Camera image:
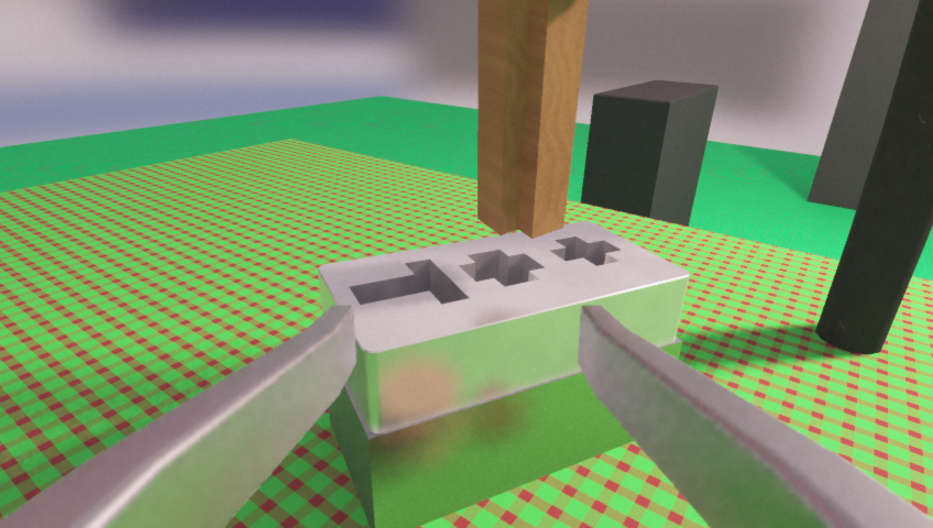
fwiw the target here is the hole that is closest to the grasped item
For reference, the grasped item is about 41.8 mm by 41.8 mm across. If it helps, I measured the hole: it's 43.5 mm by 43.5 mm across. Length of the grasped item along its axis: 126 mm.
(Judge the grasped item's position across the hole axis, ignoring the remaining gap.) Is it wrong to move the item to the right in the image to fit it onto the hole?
Yes

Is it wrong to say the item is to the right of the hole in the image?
No

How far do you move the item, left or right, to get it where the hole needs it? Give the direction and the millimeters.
9 mm left

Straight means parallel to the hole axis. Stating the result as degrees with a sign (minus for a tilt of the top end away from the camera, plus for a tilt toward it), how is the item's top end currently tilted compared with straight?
+9°

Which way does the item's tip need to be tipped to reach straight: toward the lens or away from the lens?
Toward the lens, by 9°.

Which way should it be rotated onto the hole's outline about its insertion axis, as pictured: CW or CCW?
CW

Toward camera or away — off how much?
7 mm toward the camera.

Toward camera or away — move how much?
7 mm away from the camera.
